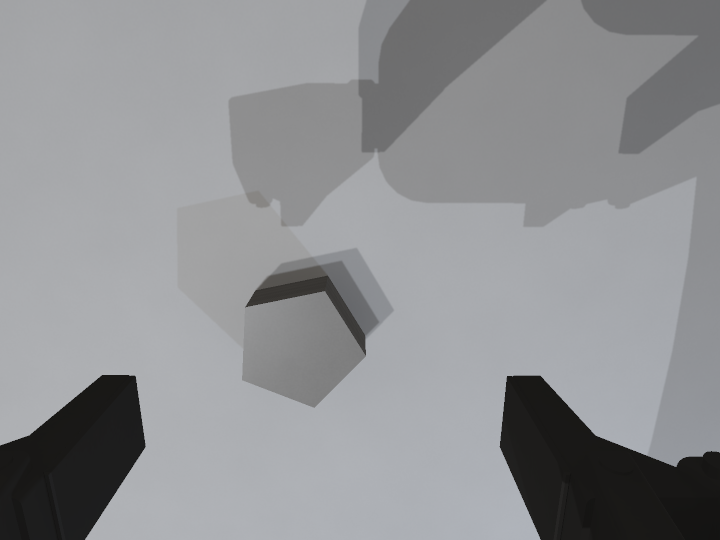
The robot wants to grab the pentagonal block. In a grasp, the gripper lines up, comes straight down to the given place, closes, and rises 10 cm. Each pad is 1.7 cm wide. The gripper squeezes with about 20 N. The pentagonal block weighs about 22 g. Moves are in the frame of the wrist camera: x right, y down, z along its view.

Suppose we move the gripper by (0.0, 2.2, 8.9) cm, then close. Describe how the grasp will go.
A finger catches its edge, and pushes it aside.
